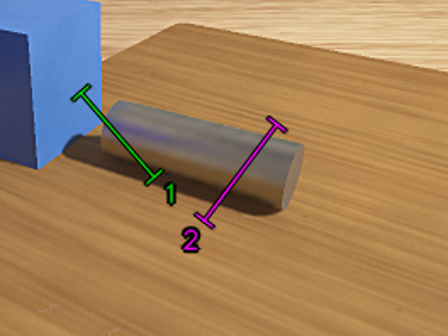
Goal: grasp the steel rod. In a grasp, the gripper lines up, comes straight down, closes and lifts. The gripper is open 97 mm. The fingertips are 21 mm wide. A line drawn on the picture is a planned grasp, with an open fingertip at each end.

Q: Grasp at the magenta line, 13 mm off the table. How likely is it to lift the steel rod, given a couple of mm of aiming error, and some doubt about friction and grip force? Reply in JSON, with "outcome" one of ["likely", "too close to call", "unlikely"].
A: {"outcome": "likely"}
